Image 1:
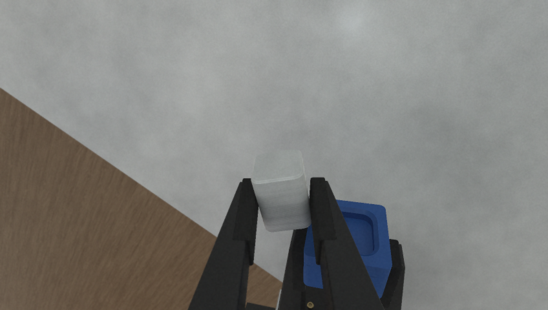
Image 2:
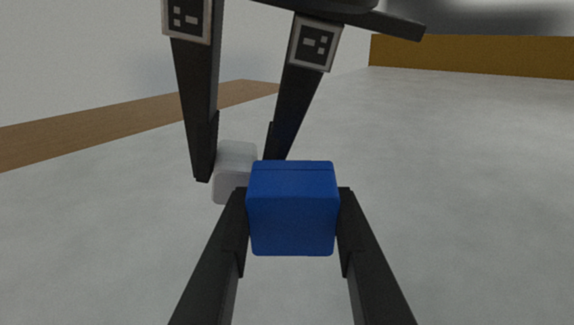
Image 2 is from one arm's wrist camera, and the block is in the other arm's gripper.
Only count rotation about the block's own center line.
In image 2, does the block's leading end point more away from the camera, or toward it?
Toward
